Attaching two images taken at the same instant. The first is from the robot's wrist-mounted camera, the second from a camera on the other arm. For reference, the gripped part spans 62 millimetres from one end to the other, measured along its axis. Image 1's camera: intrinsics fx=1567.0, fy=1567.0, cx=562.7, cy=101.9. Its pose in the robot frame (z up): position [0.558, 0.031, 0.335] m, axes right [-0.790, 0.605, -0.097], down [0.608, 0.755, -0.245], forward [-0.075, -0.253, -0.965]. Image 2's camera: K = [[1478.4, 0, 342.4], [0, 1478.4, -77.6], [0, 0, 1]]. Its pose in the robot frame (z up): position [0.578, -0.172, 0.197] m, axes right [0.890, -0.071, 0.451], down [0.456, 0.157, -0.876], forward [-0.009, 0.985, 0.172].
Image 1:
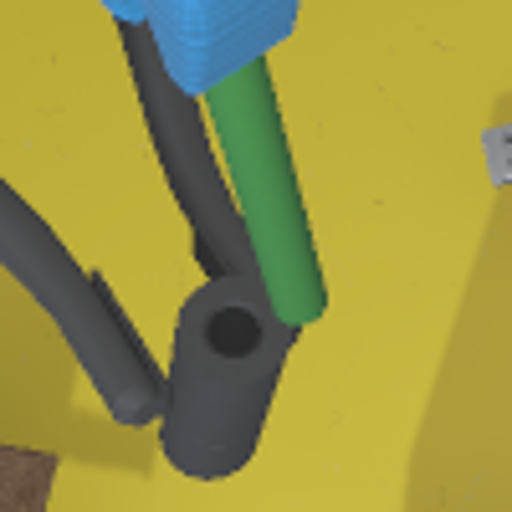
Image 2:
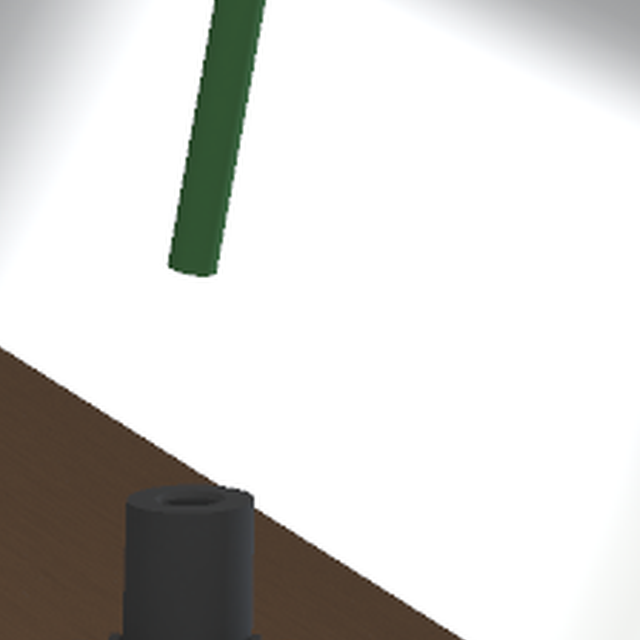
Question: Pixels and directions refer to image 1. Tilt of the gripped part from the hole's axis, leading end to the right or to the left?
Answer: Right
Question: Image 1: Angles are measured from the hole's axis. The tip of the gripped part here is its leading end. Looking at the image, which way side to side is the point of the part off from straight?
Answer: Right
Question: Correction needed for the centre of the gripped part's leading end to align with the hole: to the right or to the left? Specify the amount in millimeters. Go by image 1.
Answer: 5.8 mm left
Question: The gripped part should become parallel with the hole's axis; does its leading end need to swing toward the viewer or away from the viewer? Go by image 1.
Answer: Away
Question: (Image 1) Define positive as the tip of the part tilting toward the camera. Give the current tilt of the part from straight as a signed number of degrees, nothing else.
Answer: 2
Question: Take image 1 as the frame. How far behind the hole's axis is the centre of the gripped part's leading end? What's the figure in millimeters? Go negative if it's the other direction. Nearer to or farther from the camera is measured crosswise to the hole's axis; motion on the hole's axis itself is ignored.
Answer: -4.4
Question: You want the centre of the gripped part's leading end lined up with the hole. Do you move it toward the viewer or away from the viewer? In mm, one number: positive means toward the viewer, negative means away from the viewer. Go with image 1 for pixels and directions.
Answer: -4.4
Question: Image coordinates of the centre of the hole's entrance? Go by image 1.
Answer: [234, 329]
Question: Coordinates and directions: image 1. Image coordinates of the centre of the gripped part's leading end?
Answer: [300, 301]
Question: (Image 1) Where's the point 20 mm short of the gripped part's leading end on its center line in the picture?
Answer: [269, 194]
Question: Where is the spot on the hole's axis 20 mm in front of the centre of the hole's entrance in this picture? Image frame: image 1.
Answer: [252, 255]
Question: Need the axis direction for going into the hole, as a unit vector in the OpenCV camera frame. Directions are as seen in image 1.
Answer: [-0.26, 0.49, 0.83]
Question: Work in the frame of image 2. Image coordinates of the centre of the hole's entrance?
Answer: [190, 498]
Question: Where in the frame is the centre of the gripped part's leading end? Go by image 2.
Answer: [192, 268]
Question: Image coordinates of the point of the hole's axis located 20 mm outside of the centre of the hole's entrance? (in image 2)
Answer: [196, 293]
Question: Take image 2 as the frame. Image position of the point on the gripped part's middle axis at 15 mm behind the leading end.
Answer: [216, 131]
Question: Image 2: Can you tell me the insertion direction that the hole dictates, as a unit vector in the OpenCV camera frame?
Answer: [-0.01, 0.99, -0.16]
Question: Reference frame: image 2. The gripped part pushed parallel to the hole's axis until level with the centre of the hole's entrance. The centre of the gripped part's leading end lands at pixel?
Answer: [186, 482]
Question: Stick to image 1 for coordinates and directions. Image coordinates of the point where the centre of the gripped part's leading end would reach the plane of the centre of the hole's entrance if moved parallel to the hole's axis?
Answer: [275, 378]
